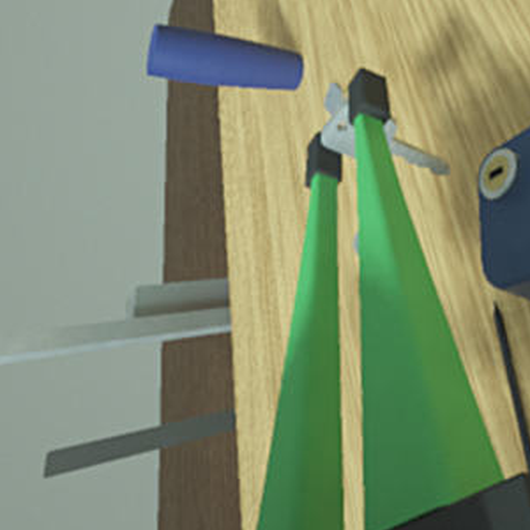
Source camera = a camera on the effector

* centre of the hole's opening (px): (495, 172)
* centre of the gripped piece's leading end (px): (448, 171)
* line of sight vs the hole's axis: 54 deg
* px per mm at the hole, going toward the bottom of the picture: 3.1
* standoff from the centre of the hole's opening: 3.9 mm
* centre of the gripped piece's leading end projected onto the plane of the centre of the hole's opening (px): (456, 175)
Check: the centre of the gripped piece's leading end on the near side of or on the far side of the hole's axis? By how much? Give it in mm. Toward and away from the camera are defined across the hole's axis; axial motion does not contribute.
20.8 mm to the far side
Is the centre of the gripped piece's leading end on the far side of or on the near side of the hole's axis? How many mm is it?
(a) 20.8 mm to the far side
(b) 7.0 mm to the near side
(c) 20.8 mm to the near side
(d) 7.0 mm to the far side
a
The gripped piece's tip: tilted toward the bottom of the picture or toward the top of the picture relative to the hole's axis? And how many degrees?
0 deg
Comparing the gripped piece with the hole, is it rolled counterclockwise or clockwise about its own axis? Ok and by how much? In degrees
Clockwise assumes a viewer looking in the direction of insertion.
Can't tell exactly from this view: probably between 7 deg clockwise and 28 deg counterclockwise. I'd look again from closer, or from another side.
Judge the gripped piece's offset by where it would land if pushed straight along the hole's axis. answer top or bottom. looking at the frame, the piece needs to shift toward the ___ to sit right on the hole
top
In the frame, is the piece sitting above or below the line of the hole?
Below
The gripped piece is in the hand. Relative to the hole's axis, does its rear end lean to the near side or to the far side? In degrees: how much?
0 deg
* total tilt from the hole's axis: 0 deg
